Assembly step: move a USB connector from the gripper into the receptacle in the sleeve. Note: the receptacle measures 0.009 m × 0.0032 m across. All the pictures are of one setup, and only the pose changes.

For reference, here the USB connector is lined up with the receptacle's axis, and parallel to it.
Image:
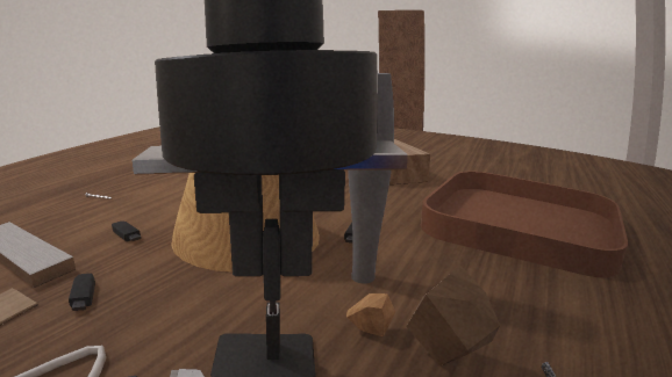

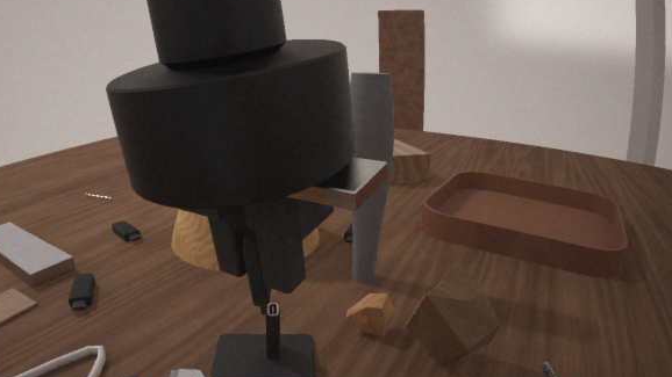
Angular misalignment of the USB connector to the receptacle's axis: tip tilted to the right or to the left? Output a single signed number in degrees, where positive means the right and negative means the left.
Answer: 6
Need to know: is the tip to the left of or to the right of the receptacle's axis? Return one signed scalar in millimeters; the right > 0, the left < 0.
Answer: -3
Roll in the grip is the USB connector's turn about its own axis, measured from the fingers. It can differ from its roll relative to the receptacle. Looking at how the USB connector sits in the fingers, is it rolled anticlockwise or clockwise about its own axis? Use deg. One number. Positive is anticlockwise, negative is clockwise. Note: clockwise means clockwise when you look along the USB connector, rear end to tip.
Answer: 31
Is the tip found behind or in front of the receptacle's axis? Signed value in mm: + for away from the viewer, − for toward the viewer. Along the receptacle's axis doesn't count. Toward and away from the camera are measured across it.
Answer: -1
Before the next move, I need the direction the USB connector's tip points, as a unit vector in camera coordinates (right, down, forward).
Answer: [0.16, 0.88, 0.44]
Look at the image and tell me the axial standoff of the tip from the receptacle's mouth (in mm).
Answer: 1 mm

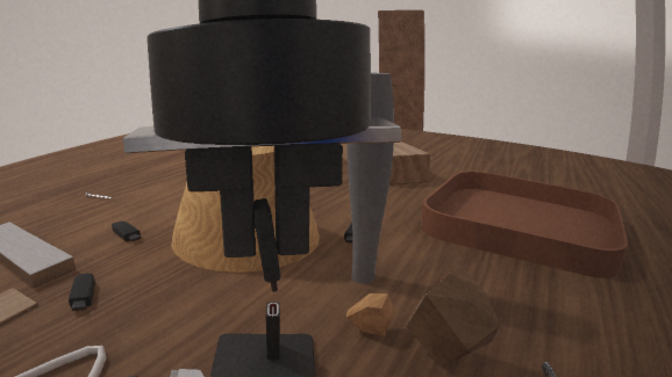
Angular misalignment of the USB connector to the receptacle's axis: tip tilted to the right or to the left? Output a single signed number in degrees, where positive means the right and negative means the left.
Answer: 6
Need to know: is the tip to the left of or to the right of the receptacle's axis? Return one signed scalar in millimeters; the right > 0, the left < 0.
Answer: 1
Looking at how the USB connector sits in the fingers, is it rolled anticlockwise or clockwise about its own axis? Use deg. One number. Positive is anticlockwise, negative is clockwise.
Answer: 0
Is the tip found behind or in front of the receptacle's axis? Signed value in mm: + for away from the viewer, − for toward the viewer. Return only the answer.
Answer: 2
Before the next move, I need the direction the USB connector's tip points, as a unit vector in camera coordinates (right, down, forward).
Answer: [0.16, 0.89, 0.43]
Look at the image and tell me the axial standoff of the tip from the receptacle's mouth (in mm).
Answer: 10 mm

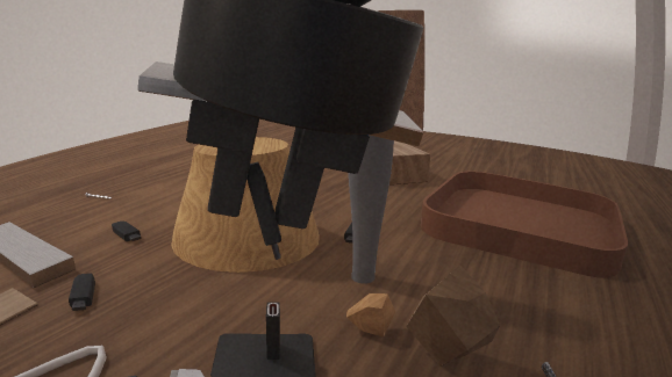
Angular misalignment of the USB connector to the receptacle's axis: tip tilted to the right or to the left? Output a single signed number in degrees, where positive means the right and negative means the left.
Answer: 14
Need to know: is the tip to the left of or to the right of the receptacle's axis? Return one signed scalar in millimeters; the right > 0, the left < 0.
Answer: 2
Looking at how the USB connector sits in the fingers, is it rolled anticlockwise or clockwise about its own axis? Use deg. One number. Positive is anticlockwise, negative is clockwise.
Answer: -5
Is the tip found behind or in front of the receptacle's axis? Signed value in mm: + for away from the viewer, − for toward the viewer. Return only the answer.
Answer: 1
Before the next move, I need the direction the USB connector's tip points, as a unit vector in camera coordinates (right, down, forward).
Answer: [0.27, 0.95, 0.14]
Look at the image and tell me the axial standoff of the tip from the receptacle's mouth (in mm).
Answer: 24 mm

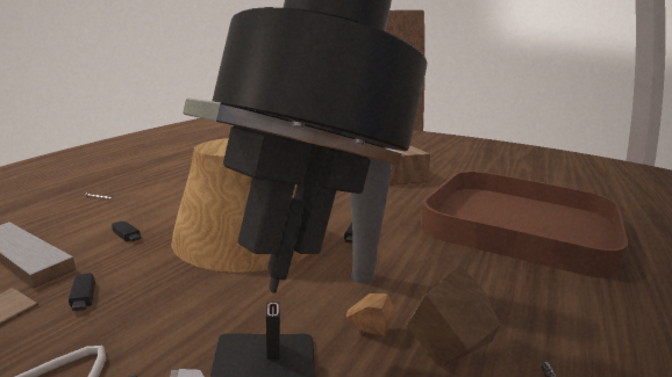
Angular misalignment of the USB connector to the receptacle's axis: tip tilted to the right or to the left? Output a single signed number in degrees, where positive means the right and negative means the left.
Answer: -15
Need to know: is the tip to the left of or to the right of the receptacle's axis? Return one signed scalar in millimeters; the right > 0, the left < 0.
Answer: 0
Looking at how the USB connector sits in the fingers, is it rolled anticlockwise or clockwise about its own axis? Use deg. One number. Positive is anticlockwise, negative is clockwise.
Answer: -31
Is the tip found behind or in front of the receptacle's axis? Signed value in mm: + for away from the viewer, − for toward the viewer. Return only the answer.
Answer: 0
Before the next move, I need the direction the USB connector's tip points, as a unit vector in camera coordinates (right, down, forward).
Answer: [-0.22, 0.96, 0.18]
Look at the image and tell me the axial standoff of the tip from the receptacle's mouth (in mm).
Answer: 10 mm

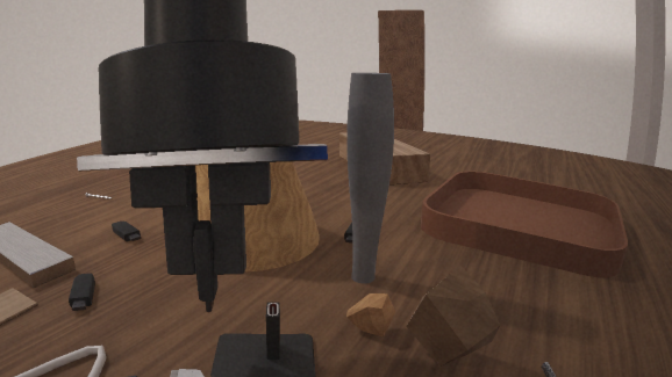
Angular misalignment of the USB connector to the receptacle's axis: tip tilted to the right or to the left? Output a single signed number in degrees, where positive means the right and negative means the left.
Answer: 0
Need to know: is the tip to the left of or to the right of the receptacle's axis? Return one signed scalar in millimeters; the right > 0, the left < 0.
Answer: -27
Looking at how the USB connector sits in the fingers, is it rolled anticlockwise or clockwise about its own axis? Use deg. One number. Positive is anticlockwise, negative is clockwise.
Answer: 0
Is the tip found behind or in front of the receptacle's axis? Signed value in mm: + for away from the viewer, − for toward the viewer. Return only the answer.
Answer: 4
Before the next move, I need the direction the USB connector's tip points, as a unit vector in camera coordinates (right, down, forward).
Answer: [0.04, 0.94, 0.33]
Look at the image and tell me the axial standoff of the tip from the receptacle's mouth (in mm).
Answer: 0 mm

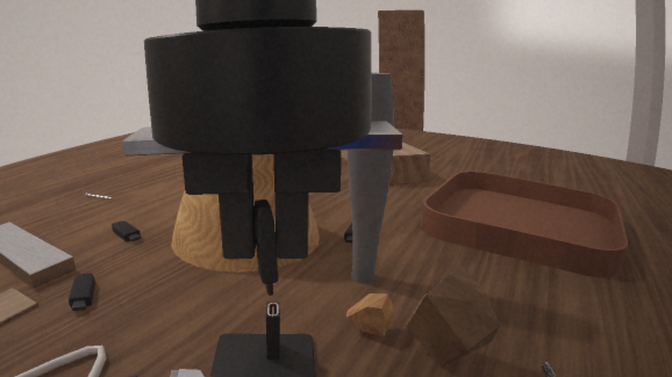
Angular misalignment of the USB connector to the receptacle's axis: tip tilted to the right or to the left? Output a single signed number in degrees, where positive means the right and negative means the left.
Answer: 3
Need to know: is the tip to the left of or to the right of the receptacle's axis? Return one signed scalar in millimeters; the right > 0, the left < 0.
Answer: -1
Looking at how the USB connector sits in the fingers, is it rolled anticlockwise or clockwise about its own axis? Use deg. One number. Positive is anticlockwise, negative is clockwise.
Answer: 12
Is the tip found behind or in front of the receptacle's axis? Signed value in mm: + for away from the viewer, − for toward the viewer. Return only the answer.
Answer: 1
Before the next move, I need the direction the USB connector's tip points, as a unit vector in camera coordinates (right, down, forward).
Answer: [0.09, 0.94, 0.33]
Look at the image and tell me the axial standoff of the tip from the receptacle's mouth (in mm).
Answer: 9 mm

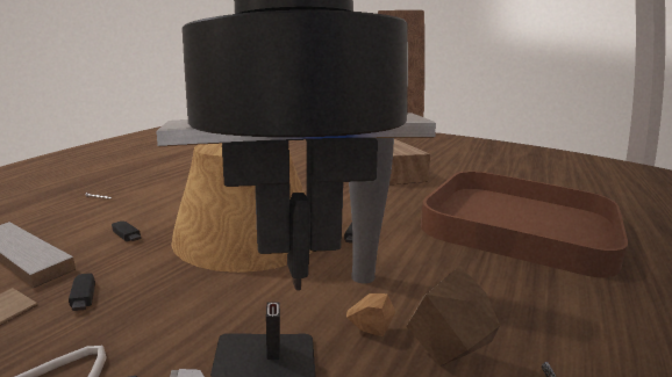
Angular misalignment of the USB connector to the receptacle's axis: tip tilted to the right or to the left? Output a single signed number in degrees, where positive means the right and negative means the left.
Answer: -2
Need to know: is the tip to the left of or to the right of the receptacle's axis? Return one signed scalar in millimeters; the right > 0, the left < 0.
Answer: 10
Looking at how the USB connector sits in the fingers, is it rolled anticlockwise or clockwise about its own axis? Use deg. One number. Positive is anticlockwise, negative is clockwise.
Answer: 4
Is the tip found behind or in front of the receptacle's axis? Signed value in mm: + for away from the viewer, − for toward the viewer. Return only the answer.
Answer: -1
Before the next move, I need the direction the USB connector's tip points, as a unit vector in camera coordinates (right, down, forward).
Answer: [0.01, 0.94, 0.34]
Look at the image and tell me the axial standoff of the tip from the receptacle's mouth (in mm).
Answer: 12 mm
